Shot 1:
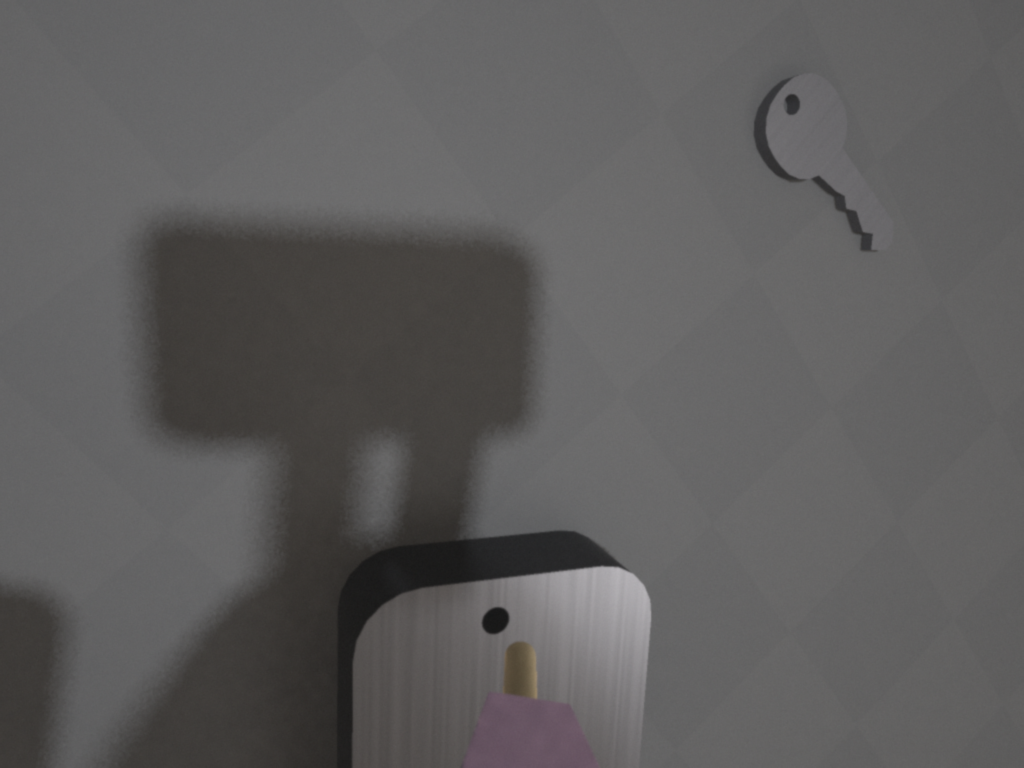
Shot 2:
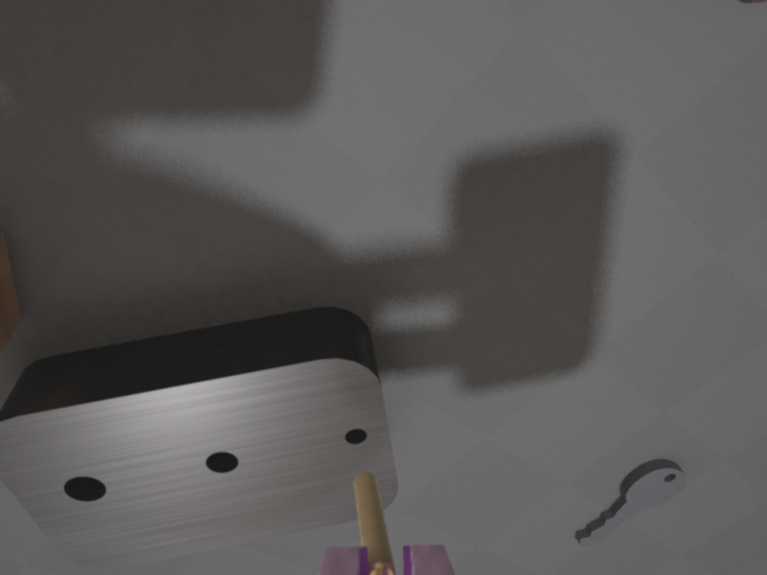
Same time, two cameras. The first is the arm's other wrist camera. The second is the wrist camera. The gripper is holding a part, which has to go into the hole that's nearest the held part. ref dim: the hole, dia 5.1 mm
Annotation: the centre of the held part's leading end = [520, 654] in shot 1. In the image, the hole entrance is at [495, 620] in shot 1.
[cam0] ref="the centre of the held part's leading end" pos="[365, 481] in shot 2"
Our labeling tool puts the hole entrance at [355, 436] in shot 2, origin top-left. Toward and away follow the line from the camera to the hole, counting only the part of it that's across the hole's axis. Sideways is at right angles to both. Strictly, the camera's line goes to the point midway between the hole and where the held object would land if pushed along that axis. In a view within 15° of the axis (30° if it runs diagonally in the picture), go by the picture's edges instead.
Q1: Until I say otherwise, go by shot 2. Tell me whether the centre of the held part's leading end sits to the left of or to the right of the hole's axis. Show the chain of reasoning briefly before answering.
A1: Leading end at [365, 481], hole at [355, 436]
Gap along the axis ≈ 12.5 mm
Pushed straight in, it lands at [358, 434]
Its miss has a component of 3.1 px to the right
Scale that way ≈ 4.47 px/mm
Offset = 3.1 / 4.47 = 0.7 mm
Answer: right

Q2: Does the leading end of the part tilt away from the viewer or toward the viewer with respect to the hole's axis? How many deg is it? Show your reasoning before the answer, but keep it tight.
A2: If it were straight, the part would be seen about 53° from end-on
It's seen about 31° from end-on
Its back end leans 53 - 31 = 22° toward the viewer, so its leading end points away from the viewer
Answer: away, 22 deg

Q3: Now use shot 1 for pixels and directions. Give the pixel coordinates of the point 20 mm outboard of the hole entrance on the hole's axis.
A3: [540, 684]

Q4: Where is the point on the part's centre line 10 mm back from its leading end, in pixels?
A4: [519, 689]

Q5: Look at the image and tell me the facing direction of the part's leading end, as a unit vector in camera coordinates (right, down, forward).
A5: [0.02, -0.14, 0.99]

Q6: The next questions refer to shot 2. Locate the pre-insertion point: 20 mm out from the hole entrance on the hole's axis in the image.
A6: [366, 514]

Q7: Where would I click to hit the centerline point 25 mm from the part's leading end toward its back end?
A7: [378, 563]

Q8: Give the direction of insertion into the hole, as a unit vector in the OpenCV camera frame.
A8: [-0.14, -0.55, 0.82]

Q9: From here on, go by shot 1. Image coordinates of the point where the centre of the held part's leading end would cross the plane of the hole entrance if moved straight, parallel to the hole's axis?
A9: [493, 617]
